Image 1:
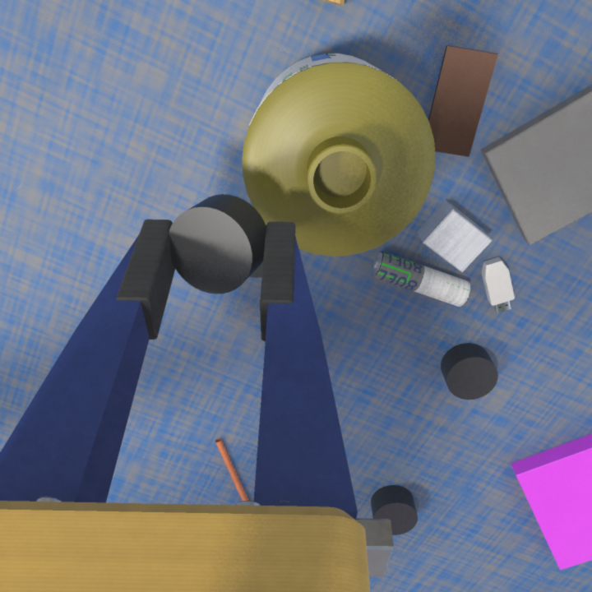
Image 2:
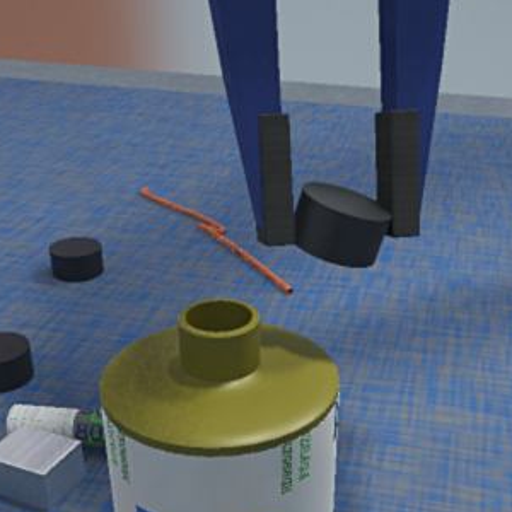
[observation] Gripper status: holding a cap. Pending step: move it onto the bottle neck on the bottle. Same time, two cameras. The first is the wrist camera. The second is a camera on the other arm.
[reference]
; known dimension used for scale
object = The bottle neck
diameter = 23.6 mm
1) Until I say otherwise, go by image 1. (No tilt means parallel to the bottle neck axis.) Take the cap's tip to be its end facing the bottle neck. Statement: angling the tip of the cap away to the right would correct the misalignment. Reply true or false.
false
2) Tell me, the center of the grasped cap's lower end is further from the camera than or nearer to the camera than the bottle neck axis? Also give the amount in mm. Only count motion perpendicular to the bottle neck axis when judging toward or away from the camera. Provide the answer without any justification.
Further, 18.8 mm
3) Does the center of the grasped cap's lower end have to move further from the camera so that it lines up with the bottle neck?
No
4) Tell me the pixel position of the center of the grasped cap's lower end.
(228, 236)
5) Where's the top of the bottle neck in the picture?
(342, 180)
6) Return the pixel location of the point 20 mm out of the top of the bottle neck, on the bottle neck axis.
(346, 196)
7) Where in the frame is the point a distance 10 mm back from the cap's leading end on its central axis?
(216, 246)
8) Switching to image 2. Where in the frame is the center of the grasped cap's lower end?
(331, 247)
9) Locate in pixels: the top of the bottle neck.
(218, 316)
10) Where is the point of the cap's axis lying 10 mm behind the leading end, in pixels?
(341, 217)
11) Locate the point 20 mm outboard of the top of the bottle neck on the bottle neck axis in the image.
(216, 251)
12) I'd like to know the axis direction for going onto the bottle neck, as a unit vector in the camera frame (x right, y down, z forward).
[-0.03, 0.86, 0.51]
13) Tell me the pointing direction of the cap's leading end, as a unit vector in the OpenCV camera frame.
[-0.31, 0.85, 0.42]
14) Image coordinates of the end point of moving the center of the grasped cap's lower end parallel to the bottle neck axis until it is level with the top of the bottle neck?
(330, 281)
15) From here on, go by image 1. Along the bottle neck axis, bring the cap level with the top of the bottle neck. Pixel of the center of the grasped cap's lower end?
(232, 224)
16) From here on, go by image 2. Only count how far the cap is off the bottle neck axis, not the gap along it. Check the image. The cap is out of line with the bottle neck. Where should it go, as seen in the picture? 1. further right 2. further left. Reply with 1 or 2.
2
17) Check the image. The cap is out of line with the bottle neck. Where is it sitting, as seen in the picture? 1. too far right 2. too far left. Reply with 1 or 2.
1
